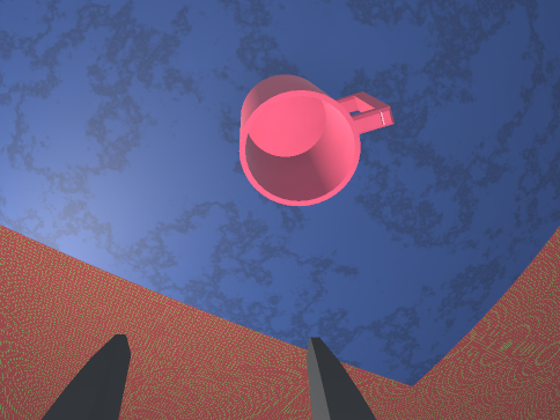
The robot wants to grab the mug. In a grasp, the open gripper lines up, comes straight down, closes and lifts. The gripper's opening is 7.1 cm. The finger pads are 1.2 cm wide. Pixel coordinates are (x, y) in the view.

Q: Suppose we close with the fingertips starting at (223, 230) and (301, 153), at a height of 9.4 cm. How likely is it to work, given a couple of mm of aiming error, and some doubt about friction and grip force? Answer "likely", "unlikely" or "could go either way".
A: could go either way
